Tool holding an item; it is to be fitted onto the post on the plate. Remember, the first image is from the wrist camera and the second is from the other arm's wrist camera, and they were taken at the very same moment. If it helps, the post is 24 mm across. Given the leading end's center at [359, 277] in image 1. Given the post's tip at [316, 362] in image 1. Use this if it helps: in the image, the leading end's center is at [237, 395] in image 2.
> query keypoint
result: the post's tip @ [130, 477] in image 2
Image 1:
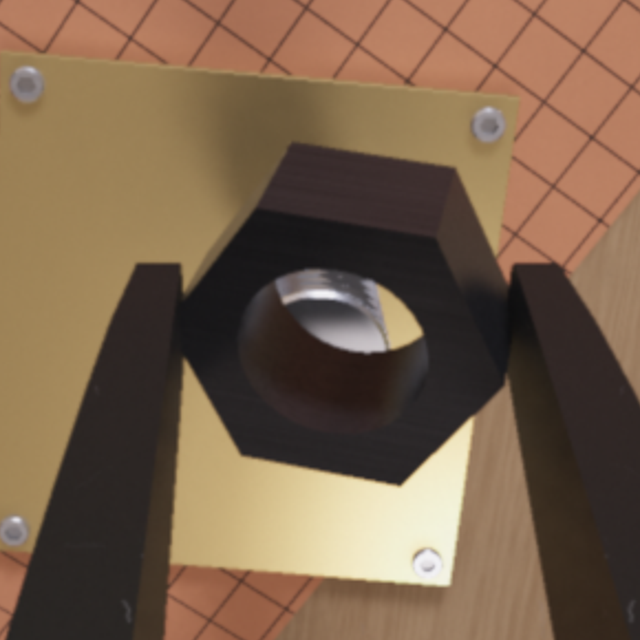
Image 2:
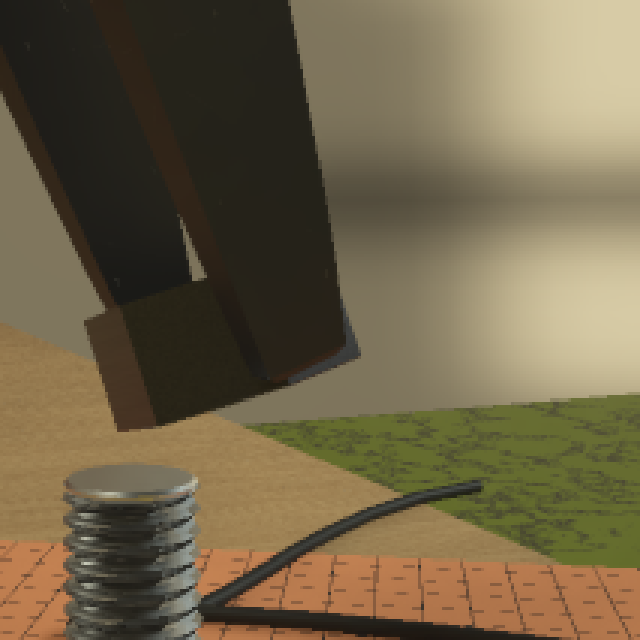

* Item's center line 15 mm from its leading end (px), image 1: [339, 332]
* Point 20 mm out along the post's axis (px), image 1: [320, 414]
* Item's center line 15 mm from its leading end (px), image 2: [210, 312]
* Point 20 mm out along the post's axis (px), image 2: [128, 360]
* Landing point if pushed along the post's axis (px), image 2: [239, 473]
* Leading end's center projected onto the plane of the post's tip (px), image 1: [354, 250]
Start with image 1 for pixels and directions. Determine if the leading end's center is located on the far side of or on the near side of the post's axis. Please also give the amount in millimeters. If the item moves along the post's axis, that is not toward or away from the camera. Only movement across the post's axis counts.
17 mm to the near side
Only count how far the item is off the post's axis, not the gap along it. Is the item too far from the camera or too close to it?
Too close to the camera, by 17 mm.
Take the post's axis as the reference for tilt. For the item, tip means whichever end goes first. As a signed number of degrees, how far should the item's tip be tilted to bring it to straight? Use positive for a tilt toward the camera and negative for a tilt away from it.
-11°
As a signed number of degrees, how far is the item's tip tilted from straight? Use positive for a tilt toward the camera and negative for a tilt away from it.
+11°
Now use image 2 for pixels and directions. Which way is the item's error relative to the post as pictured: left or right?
Right
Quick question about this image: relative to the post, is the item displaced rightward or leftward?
It's displaced rightward.
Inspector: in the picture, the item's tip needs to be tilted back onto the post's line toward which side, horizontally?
Left
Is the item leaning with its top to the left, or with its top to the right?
Top to the left
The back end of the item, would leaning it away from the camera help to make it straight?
No
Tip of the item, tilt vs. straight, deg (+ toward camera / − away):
7°
